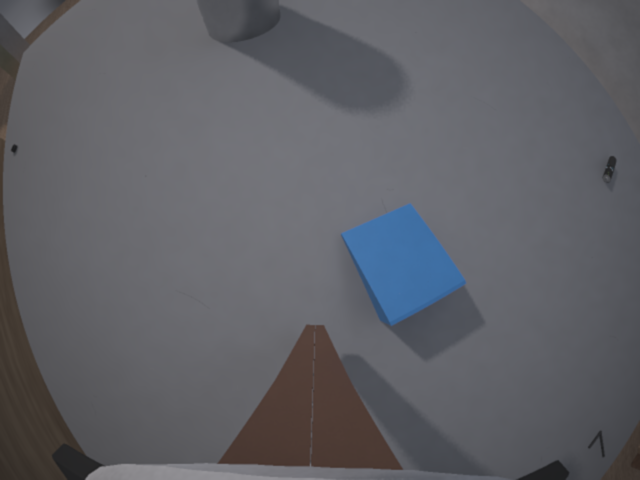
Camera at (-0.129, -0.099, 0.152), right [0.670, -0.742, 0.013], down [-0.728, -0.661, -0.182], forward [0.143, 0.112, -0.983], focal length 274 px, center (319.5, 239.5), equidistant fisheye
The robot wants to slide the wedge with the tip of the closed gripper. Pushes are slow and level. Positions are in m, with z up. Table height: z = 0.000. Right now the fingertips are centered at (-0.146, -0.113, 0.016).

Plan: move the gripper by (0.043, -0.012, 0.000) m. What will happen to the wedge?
It slides along with almost no turn.

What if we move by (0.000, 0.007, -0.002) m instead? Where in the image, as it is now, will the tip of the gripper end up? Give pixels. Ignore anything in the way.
(304, 322)
